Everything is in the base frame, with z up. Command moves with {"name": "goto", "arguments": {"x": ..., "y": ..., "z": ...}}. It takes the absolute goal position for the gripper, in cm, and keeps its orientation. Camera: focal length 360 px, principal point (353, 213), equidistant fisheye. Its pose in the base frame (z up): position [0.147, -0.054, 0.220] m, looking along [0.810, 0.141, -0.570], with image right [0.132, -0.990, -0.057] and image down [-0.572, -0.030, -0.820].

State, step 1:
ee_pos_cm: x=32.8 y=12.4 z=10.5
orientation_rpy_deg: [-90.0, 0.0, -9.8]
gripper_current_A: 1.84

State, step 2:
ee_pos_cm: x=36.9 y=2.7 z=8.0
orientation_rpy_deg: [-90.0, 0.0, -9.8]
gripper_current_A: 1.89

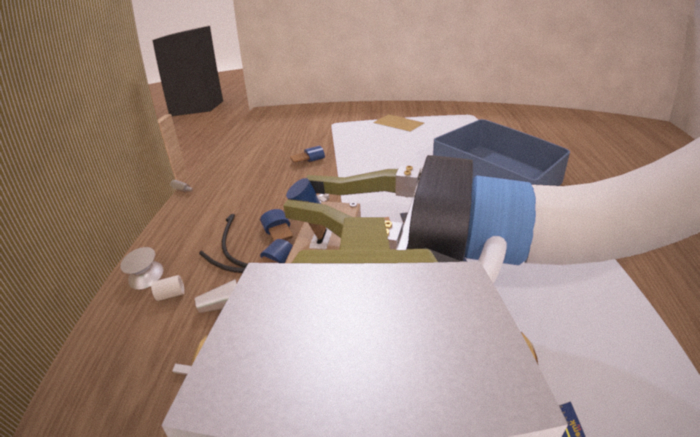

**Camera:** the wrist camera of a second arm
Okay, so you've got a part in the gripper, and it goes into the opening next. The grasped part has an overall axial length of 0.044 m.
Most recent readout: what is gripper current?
1.89 A
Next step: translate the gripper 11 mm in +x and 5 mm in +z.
{"name": "goto", "arguments": {"x": 38.0, "y": 2.7, "z": 8.5}}
